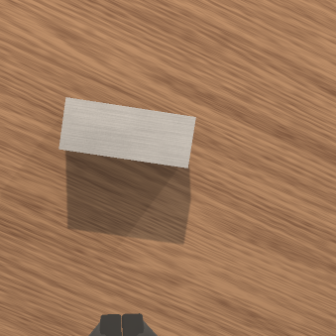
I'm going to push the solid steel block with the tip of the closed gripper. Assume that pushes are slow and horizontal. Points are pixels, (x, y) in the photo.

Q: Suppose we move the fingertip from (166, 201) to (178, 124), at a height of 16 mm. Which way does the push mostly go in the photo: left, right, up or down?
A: up

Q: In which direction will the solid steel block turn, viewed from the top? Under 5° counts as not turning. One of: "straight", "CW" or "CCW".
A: CCW
